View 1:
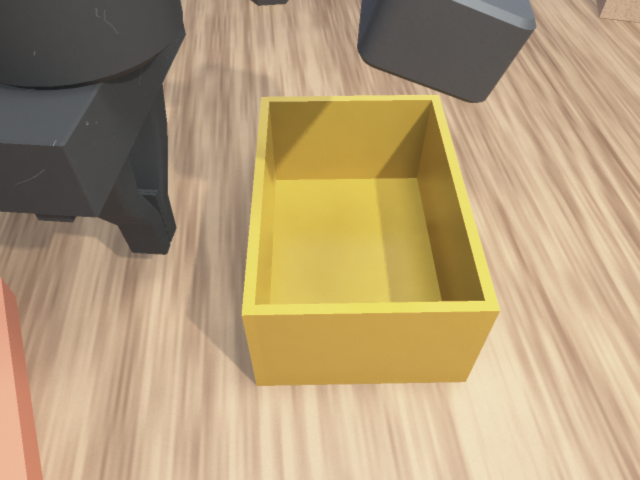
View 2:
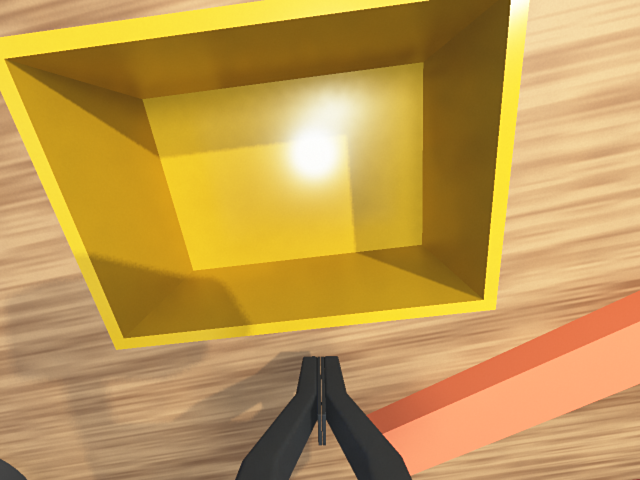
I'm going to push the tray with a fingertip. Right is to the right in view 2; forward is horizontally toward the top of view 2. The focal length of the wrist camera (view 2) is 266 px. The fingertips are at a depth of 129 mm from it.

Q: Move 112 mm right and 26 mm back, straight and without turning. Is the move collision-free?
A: Yes.
